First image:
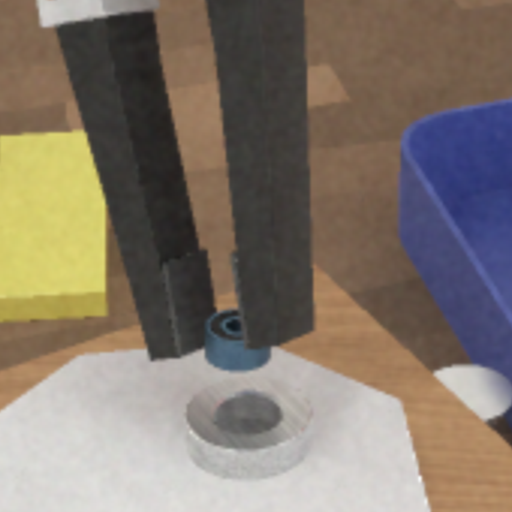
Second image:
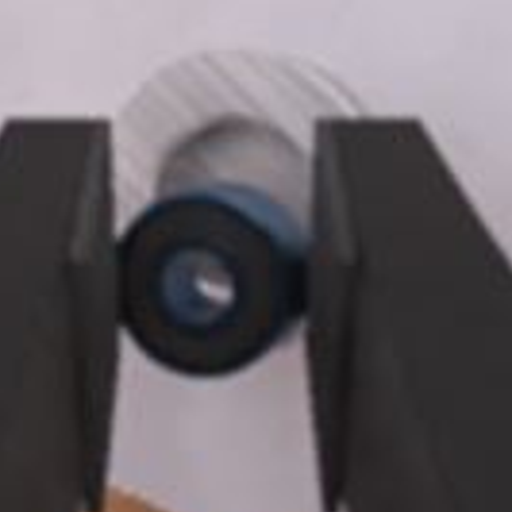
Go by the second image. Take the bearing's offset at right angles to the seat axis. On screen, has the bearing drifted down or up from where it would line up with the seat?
Down

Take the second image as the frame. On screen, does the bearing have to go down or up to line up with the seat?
Up

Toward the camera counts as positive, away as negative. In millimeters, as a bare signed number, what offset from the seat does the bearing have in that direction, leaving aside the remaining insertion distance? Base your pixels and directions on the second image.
2
